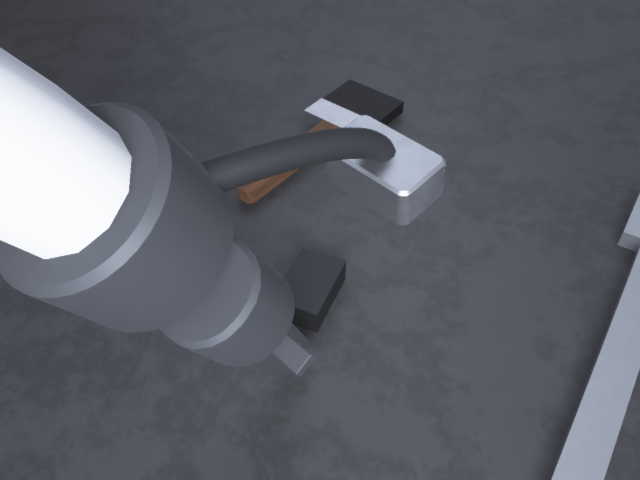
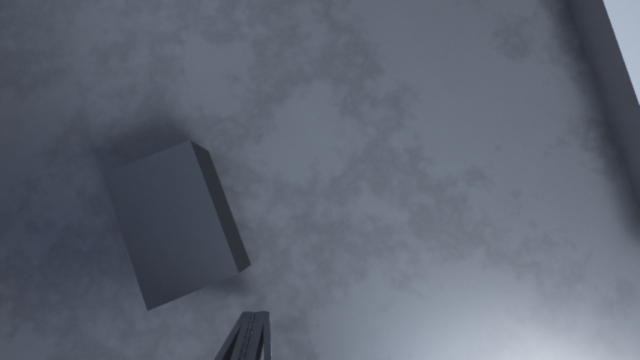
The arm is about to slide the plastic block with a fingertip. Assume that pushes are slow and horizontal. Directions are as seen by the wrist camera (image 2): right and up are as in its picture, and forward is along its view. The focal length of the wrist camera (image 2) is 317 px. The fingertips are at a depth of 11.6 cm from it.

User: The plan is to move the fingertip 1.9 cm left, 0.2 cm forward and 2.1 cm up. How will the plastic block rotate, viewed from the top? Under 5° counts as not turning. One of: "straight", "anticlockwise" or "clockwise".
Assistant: straight

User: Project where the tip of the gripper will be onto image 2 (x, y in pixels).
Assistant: (208, 257)

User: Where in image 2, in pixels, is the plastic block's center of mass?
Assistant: (181, 222)

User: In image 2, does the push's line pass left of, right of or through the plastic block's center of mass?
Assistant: Through it

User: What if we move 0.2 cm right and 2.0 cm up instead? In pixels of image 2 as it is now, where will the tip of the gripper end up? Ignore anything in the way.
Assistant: (260, 262)
